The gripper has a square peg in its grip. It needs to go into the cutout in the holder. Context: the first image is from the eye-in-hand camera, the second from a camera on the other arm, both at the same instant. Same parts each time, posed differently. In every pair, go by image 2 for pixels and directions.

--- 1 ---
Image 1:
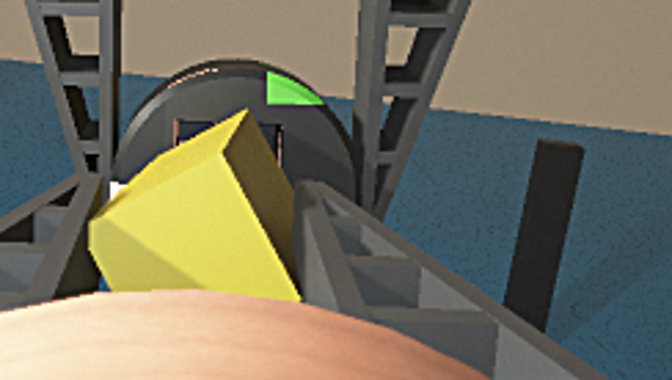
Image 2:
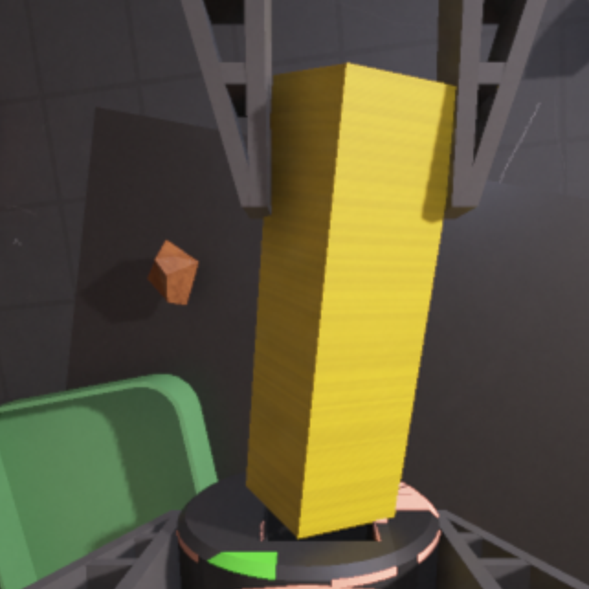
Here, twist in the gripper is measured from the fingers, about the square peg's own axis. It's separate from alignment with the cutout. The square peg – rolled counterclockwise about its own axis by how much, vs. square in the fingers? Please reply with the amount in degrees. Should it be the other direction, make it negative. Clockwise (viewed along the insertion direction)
30.6
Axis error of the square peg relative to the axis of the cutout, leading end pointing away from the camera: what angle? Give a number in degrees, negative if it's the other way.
4.3
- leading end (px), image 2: (318, 501)
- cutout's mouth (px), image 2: (318, 515)

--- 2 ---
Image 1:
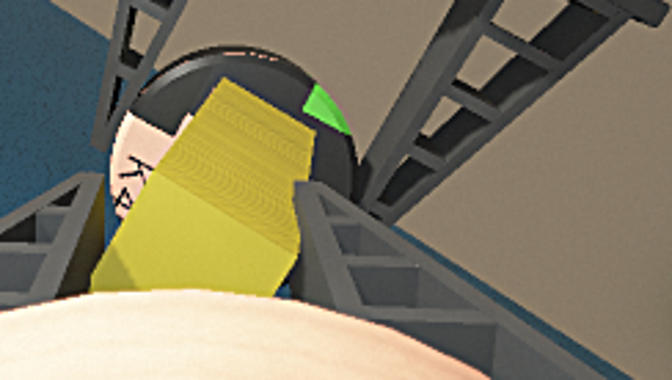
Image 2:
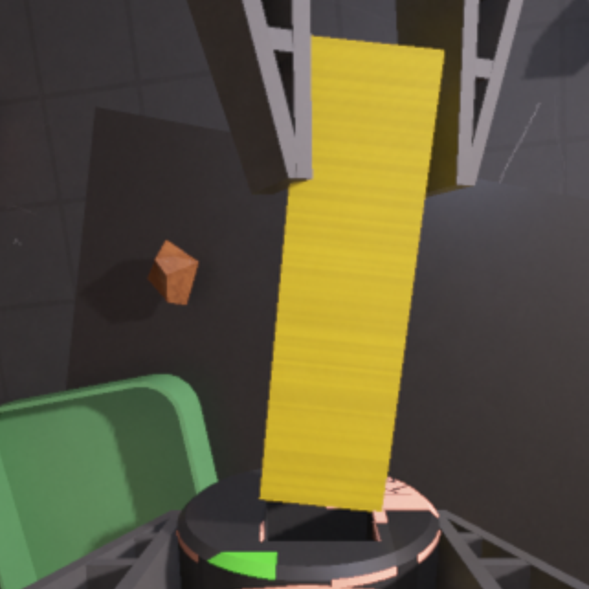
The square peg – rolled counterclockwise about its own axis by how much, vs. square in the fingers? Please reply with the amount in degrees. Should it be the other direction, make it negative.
-27.9
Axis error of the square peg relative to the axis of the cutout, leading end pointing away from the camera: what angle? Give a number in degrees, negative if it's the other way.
-6.0
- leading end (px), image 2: (321, 488)
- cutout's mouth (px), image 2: (318, 515)

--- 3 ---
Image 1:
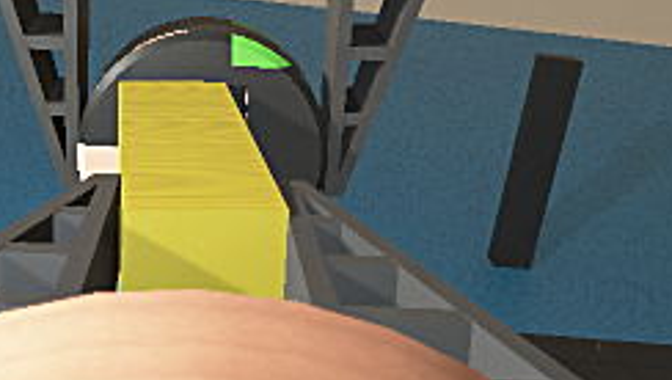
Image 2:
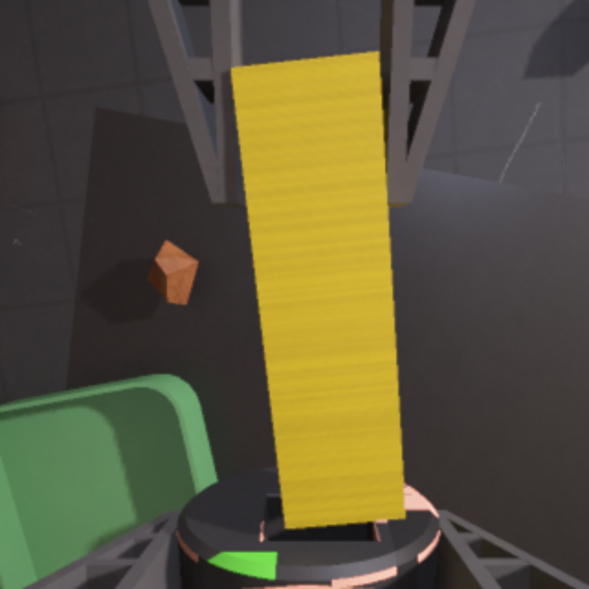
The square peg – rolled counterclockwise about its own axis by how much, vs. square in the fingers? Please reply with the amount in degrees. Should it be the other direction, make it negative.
0.0
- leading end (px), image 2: (342, 499)
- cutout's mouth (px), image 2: (318, 515)

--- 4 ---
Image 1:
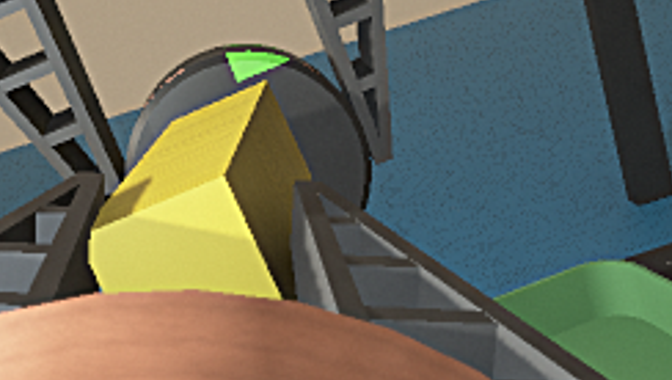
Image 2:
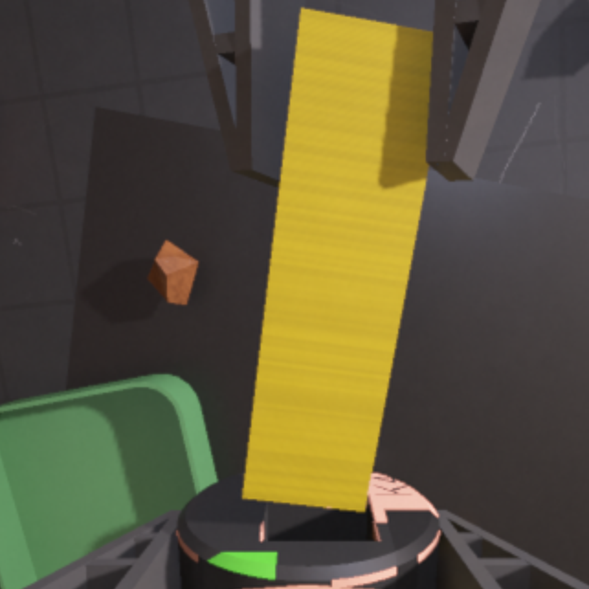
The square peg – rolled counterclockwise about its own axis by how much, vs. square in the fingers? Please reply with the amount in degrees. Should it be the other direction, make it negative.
27.2
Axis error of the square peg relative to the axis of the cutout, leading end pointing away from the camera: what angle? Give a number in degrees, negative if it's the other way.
0.8
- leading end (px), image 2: (301, 480)
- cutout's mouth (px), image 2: (318, 515)

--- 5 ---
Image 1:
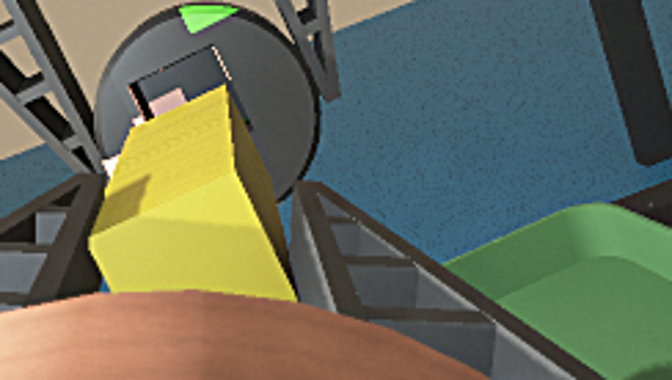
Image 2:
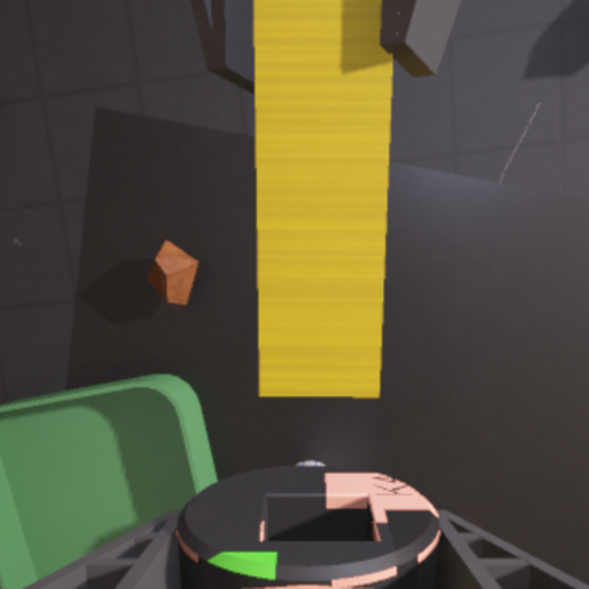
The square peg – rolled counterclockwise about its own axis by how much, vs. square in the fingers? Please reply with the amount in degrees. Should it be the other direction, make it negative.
27.4
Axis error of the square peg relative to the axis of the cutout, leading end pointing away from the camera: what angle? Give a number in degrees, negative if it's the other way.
-0.5
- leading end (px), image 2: (319, 383)
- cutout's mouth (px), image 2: (318, 515)
